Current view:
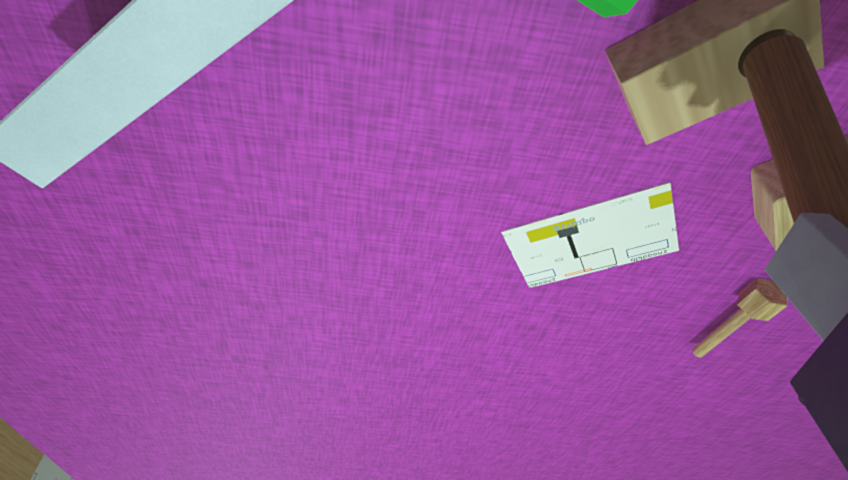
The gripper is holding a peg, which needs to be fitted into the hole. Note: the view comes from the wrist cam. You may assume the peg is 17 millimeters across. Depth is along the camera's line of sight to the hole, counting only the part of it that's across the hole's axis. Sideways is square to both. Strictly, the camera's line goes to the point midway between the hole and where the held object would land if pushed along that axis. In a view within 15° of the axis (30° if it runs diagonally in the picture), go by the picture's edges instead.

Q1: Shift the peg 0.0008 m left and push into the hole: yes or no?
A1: No. Tilt the peg's tail end 14 degrees right and 4 degrees to the near side, pivoting on its tip. Then make that move, and slide it straight in.
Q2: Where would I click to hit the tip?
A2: [773, 57]
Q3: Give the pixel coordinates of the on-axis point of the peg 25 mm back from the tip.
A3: [794, 113]
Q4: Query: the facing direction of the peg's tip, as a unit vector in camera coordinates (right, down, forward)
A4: [0.10, -0.87, 0.49]
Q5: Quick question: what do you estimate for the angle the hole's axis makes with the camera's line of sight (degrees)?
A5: 41
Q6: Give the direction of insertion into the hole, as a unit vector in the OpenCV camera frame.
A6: [0.02, -0.73, 0.68]
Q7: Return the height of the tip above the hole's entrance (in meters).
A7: 0.0034
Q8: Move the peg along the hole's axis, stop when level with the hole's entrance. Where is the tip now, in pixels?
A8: [768, 52]
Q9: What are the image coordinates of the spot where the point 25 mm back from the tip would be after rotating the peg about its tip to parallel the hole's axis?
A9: [813, 97]
